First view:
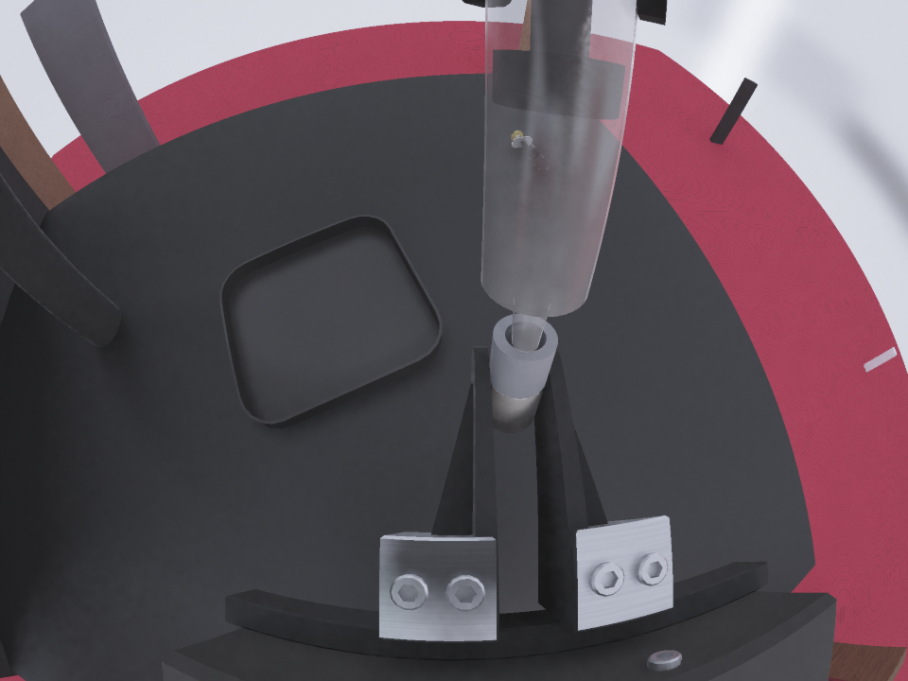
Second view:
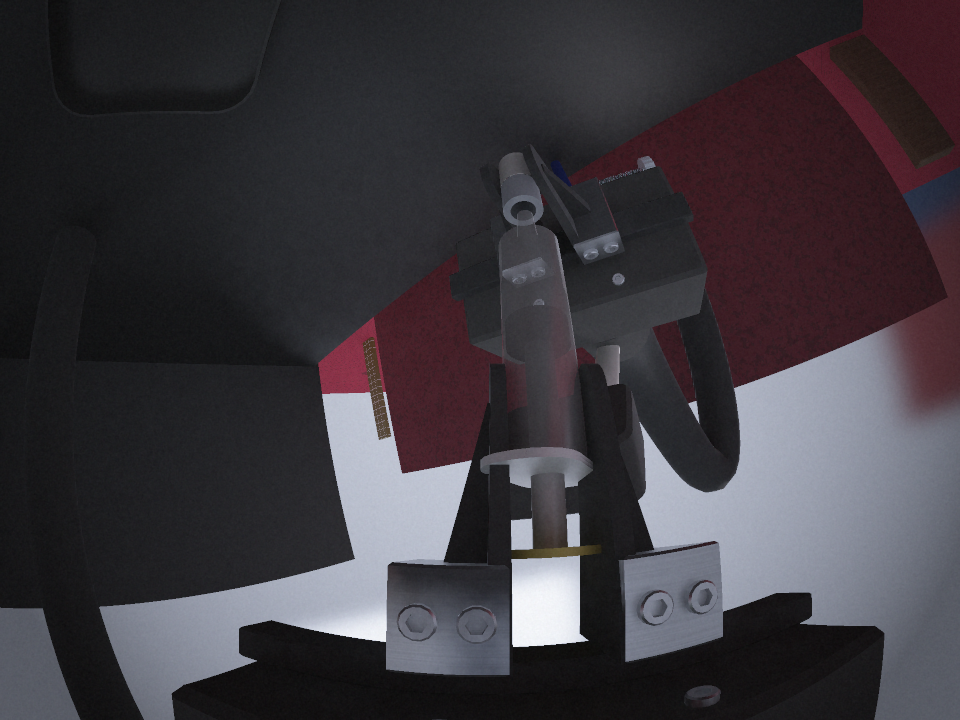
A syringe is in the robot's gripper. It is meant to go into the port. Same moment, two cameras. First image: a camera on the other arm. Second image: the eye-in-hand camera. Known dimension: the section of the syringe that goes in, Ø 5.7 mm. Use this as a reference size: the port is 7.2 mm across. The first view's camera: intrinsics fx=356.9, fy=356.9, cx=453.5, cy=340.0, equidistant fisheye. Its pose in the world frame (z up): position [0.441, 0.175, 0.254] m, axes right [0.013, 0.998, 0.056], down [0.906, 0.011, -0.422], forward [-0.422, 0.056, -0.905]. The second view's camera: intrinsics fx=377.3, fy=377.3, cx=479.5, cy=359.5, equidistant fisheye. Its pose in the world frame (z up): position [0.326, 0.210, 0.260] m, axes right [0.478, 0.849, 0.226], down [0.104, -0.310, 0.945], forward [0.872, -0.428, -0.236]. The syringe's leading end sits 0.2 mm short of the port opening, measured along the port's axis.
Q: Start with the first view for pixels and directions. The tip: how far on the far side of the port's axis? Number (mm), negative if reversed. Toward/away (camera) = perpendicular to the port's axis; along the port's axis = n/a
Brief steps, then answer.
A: The first view: tip at (525, 342), port at (525, 335)
The second view: tip at (524, 216), port at (523, 210)
Let g be the gap along the axis, d the offset away from the first view's camera, and s the offset to the right in the first view
s ≈ 0.1 mm
In the first view it looks -1.1 mm out along the axis: 0.71 g + 0.7 d = -1.1
In the second view it looks 1.5 mm out along the axis: 0.63 g - 0.77 d - 0.03 s = 1.5
Solving: g = 0.2 mm, d = -1.8 mm
So: -1.8

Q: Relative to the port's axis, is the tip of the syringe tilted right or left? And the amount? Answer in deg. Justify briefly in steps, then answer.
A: Tip at (525, 342)
30 mm back along its center line: (550, 164)
If it were straight, that would be at (555, 165)
The difference has a component of 5.7 px left
At about 8.5 px/mm, that's 5.7 / 8.5 = 0.7 mm
Its rear end leans asin(0.7 / 30) = 1° that way, so its tip points right
So: Right, 1°

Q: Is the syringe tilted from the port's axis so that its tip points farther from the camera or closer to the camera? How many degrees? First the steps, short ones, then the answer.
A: If it were straight, the syringe would be seen about 44° from end-on
It's seen about 45° from end-on
Its rear end leans 45 - 44 = 1° farther from the camera, so its tip points closer to the camera
So: Closer, 1°
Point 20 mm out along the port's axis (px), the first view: (544, 232)
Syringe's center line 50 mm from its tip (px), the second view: (540, 375)
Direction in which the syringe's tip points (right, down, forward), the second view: [0.00, -0.88, 0.48]
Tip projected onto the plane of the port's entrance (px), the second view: (524, 215)
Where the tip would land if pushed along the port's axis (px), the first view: (524, 343)
